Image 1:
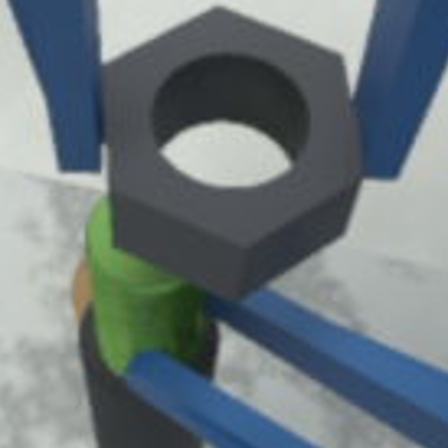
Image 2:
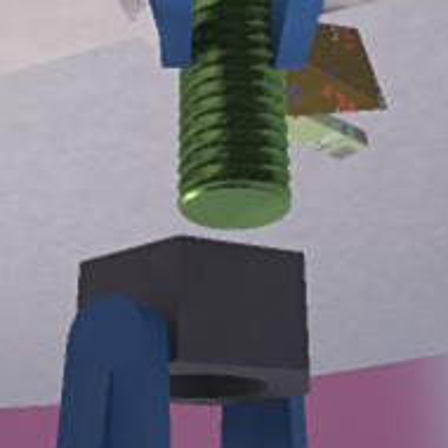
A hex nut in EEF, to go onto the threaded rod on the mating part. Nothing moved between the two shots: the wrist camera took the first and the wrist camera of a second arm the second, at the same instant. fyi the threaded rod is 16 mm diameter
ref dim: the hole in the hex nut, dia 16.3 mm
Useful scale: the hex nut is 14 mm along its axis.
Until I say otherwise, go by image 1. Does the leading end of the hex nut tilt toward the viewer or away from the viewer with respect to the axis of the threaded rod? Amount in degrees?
0°

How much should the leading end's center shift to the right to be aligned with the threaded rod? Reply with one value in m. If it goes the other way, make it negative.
-0.0085

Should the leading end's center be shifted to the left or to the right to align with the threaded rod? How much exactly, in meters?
0.0085 m left

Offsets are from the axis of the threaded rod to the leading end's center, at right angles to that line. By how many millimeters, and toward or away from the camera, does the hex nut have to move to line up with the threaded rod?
0.6 mm toward the camera.

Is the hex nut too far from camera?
Yes

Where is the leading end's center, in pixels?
[223, 184]

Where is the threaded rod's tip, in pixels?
[148, 233]

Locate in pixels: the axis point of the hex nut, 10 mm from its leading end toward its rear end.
[228, 136]

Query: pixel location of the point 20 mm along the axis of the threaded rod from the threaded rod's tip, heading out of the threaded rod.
[147, 146]

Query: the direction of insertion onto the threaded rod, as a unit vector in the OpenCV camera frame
[0.02, 0.47, 0.88]

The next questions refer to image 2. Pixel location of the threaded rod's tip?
[235, 210]

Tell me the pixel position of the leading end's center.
[198, 277]

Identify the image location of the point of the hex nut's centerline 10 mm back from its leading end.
[198, 357]

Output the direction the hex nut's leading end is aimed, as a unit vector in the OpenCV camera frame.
[0.01, -0.85, 0.53]

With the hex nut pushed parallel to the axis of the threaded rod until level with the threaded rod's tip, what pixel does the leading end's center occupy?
[198, 188]

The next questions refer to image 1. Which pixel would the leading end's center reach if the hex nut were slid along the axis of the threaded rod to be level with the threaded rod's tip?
[218, 232]
